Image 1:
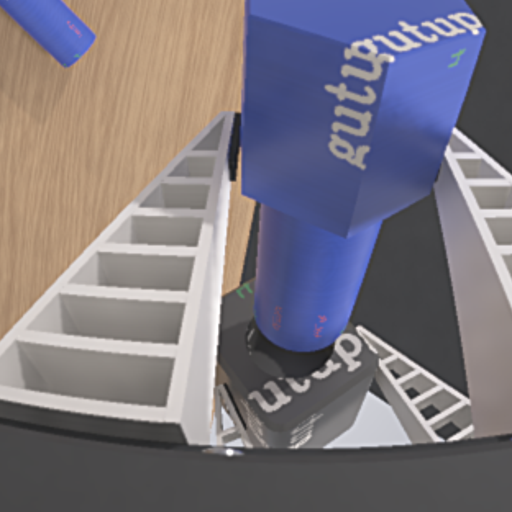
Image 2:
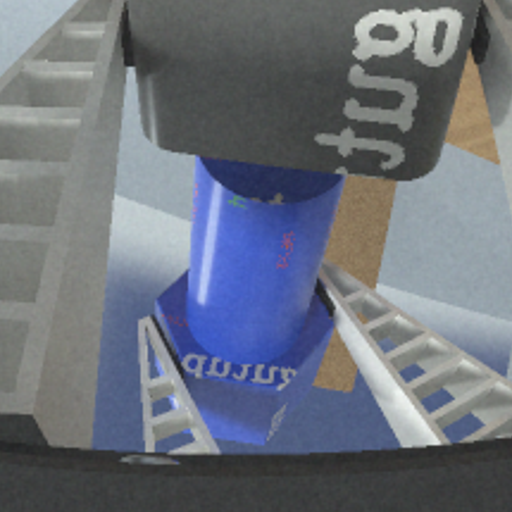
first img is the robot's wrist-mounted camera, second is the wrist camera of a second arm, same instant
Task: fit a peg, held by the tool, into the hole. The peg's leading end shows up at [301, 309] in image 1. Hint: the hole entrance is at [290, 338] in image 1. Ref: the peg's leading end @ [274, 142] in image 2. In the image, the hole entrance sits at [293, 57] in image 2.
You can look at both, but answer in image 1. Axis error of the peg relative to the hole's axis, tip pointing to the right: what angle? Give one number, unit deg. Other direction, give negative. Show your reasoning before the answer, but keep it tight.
Tip at [301, 309]
50 mm back along its center line: [321, 207]
If it were straight, that would be at [308, 210]
The difference has a component of 13.6 px to the right
At about 4.03 px/mm, that's 13.6 / 4.03 = 3.4 mm
Its back end leans asin(3.4 / 50) = 4° that way, so its tip points to the left
Answer: -4
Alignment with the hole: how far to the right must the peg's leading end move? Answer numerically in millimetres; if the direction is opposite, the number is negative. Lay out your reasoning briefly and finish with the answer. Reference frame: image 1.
Tip at [301, 309], hole at [290, 338]
Gap along the axis ≈ 21.3 mm
Pushed straight in, it lands at [299, 338]
Its miss has a component of 8.7 px to the right
Scale that way ≈ 2.84 px/mm
Offset = 8.7 / 2.84 = 3.1 mm
Answer: -3.1
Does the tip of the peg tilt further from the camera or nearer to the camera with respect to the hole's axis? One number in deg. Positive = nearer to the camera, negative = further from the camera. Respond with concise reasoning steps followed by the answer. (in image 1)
If it were straight, the peg would be seen about 29° from end-on
It's seen about 31° from end-on
Its back end leans 31 - 29 = 2° further from the camera, so its tip points nearer to the camera
Answer: 2
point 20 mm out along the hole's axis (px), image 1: [291, 311]
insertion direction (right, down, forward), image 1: [0.01, 0.74, 0.67]
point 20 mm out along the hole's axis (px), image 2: [288, 132]
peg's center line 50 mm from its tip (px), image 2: [251, 278]
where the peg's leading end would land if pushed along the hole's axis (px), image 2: [278, 62]
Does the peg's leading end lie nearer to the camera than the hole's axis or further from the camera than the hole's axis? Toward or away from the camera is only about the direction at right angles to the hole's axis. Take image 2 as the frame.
nearer
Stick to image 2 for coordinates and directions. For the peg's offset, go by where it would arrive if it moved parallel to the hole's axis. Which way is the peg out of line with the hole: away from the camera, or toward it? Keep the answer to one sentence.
It is out of line toward the camera.
